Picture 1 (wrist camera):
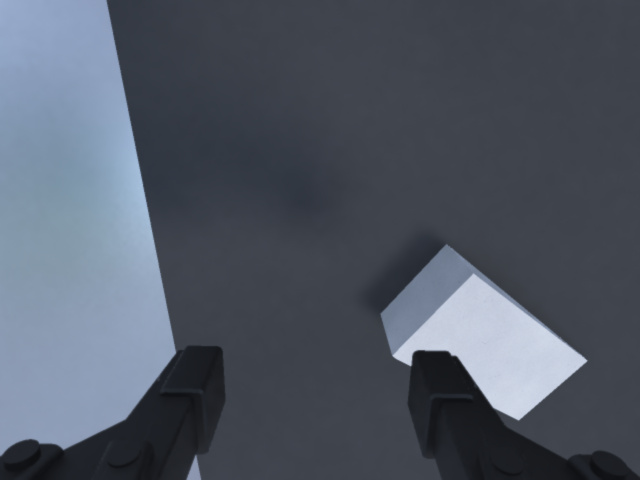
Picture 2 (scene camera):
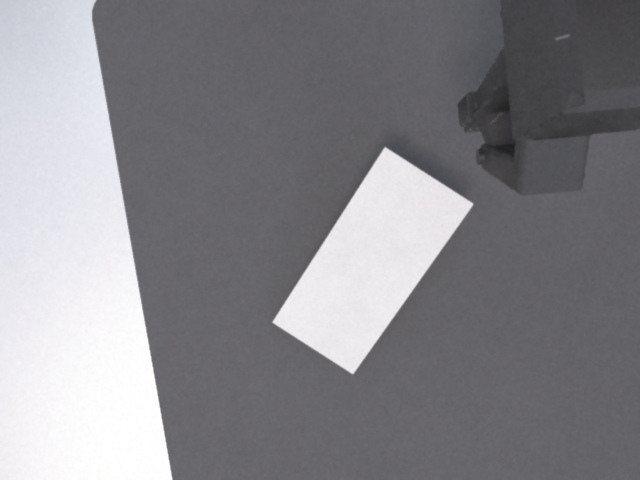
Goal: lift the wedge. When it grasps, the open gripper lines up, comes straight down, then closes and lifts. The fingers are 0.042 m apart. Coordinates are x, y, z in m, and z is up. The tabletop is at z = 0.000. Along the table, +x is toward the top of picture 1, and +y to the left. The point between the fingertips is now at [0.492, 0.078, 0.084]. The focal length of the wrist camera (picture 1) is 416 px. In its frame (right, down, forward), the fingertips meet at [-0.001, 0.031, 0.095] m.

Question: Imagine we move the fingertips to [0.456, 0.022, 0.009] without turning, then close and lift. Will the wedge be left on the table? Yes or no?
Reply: Yes
